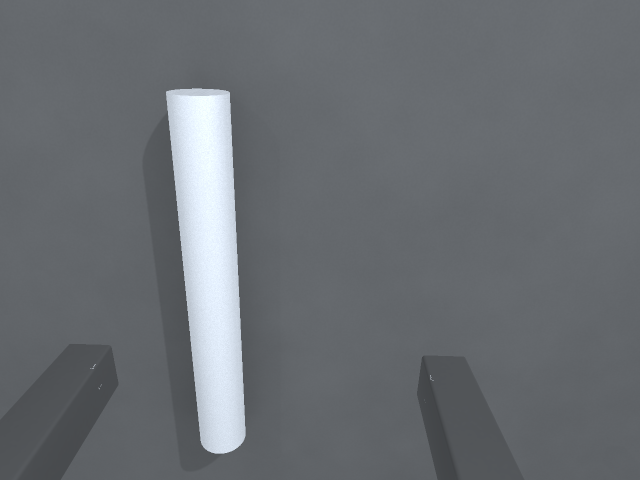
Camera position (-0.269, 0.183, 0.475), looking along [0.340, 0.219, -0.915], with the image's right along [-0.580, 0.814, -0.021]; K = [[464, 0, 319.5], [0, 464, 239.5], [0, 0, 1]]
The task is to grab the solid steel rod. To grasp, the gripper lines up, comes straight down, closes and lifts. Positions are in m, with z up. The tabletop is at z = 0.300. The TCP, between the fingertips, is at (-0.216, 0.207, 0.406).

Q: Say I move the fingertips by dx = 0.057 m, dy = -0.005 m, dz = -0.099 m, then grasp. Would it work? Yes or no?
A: Yes

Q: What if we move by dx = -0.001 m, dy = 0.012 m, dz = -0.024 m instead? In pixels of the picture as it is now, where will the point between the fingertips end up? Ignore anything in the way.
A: (322, 326)

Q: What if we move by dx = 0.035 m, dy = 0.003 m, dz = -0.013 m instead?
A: (205, 435)

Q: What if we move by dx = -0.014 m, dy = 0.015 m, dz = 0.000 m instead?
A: (379, 361)

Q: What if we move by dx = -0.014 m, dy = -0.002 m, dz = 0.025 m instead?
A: (287, 421)

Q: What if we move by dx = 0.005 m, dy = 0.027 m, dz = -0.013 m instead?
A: (361, 403)
